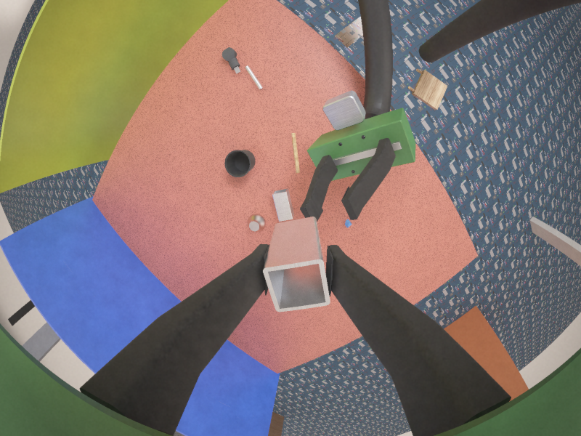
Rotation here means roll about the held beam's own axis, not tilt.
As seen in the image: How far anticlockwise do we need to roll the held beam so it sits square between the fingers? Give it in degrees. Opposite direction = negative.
-12
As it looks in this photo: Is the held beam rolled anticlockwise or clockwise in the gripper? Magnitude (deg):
anticlockwise, 12°
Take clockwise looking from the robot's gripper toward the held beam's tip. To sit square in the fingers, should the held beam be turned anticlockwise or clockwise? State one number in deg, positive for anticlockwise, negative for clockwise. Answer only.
-12
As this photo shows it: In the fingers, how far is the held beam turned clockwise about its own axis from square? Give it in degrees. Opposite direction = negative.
-12
